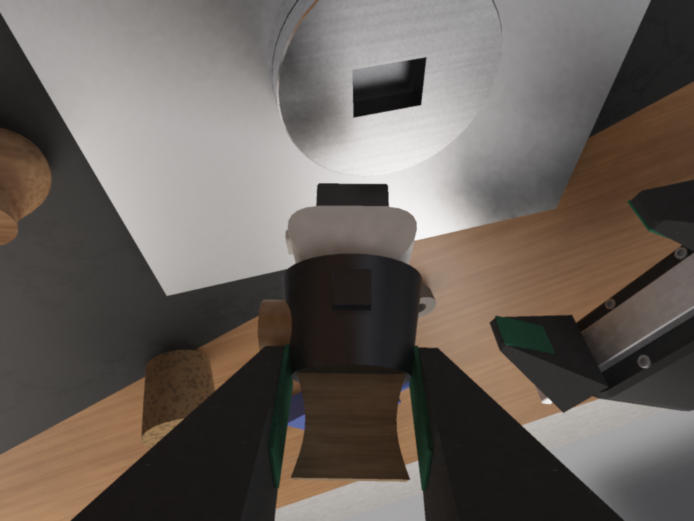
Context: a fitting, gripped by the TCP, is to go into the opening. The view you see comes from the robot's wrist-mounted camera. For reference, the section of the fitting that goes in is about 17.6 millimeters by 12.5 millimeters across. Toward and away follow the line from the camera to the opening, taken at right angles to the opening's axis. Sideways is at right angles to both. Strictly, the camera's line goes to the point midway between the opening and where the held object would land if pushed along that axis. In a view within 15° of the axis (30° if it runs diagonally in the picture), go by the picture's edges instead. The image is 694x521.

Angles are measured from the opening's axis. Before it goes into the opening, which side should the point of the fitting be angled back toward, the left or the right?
It should be angled back toward the left.
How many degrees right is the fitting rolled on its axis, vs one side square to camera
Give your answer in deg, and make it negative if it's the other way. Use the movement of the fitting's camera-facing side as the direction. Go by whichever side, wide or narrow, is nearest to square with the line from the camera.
0
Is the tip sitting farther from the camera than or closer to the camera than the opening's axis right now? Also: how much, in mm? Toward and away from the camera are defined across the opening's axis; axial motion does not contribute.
15.1 mm farther
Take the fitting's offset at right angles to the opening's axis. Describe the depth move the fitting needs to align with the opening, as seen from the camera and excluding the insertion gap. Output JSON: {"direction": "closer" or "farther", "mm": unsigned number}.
{"direction": "closer", "mm": 15.1}
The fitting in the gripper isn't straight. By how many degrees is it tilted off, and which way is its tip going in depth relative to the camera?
5°, tip toward the camera
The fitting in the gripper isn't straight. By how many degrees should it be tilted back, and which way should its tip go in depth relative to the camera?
5°, tip away from the camera
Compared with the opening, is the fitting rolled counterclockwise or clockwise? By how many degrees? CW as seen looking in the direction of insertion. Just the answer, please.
0°
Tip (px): (352, 197)
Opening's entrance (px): (388, 88)
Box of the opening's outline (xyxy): [352, 57, 426, 117]
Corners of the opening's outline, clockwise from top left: (352, 69), (426, 57), (421, 105), (353, 117)
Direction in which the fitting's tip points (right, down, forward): [0.01, -0.89, 0.45]
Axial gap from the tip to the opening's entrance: 13.1 mm
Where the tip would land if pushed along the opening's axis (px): (340, 164)
